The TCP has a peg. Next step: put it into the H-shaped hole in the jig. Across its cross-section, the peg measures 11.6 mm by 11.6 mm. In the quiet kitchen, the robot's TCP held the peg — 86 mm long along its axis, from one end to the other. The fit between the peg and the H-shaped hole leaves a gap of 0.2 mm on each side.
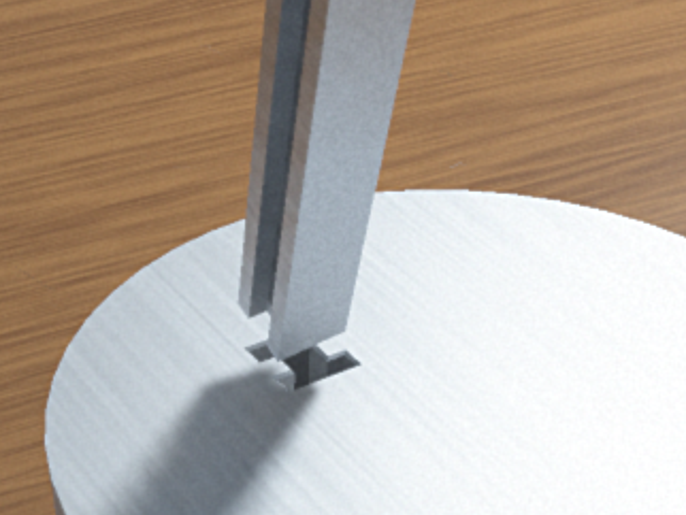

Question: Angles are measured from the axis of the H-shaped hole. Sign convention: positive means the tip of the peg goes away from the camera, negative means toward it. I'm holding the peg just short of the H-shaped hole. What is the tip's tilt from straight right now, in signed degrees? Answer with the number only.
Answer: 18
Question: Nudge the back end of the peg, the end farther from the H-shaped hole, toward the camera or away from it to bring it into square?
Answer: Away from it
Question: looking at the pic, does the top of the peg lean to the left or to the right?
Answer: right
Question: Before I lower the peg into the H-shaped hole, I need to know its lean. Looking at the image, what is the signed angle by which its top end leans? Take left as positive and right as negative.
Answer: -5°
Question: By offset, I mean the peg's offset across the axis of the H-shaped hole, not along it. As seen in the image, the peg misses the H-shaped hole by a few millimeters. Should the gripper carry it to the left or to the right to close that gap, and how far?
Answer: To the right, 1.8 mm
